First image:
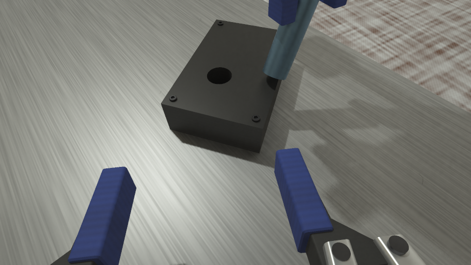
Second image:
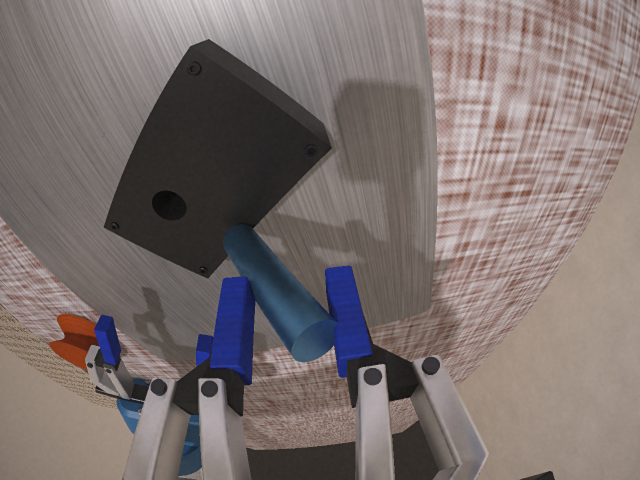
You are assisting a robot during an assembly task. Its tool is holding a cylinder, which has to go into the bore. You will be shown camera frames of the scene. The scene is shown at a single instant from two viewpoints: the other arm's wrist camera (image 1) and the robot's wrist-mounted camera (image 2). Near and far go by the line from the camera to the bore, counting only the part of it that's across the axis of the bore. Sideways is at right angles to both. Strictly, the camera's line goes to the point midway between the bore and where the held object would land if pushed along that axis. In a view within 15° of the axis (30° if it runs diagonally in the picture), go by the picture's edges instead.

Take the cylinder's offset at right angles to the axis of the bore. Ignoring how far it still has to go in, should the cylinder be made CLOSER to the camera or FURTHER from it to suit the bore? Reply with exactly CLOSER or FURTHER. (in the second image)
CLOSER

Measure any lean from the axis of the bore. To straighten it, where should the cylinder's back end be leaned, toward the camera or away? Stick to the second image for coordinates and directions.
It should be leaned away from the camera.

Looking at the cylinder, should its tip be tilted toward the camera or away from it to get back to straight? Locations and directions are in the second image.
toward

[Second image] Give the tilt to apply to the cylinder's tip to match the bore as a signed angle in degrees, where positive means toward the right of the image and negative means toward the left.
+17°

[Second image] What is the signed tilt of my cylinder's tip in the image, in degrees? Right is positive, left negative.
-17°

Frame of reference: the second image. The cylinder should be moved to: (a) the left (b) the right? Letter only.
a

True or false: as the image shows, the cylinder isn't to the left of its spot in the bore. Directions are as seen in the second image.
True

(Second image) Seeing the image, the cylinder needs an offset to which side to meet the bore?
The left
